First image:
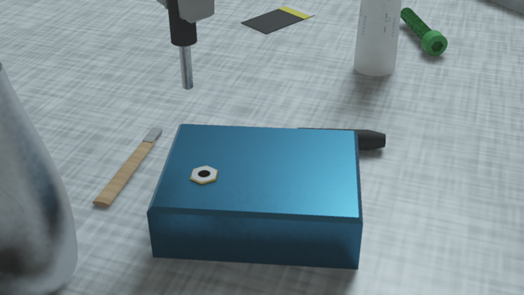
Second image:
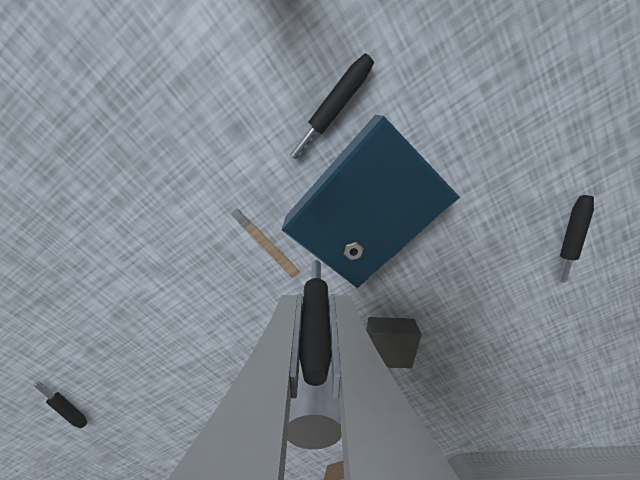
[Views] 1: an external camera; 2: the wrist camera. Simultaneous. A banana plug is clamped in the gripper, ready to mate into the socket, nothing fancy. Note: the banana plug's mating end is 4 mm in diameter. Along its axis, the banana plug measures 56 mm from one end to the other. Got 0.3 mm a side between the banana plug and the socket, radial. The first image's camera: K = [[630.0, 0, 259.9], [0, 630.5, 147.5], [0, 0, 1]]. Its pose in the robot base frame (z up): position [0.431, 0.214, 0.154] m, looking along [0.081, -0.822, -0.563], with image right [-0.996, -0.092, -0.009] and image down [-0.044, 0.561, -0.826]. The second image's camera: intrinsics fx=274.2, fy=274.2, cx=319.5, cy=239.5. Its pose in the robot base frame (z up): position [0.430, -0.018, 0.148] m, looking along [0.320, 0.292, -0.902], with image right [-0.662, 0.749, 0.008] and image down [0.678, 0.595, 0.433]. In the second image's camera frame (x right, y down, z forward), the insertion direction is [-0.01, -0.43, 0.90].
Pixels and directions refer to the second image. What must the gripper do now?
Move the banana plug 18.1 mm to the right and 9.5 mm further from the camera. Then slide it straight in.
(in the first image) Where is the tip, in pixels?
(188, 87)
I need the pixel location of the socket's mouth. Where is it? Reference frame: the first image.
(204, 173)
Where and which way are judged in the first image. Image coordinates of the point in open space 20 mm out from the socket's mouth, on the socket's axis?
(200, 125)
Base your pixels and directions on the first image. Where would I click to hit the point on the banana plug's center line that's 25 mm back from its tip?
(182, 21)
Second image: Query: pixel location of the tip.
(316, 263)
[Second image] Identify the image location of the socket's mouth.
(353, 251)
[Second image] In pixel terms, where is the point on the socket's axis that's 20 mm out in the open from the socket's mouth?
(359, 272)
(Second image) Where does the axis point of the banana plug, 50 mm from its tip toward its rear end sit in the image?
(315, 359)
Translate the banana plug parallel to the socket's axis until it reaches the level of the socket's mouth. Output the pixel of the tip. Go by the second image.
(316, 240)
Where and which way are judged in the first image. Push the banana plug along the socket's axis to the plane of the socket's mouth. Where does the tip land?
(192, 142)
